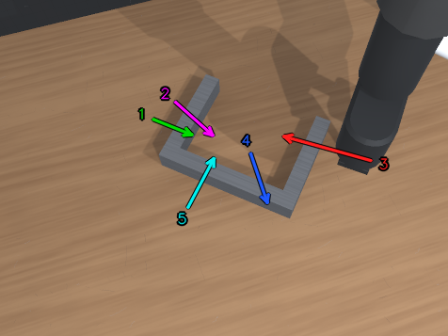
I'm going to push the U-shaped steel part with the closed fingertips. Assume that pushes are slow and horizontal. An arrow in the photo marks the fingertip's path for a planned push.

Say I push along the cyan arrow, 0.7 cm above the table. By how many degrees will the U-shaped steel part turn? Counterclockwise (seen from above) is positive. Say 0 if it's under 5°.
-11

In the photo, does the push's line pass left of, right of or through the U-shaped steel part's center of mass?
Left of it

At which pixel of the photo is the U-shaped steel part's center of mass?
[239, 155]

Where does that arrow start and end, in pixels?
From [187, 207] to [213, 158]
